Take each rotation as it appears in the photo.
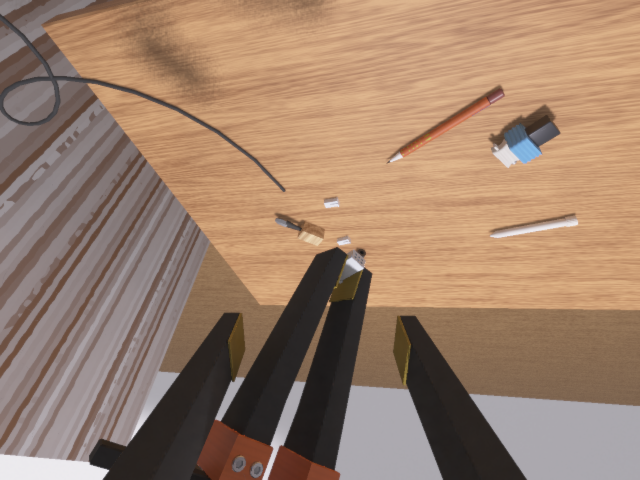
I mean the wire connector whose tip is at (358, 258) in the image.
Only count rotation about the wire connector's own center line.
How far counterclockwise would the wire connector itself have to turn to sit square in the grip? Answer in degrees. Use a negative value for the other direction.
8
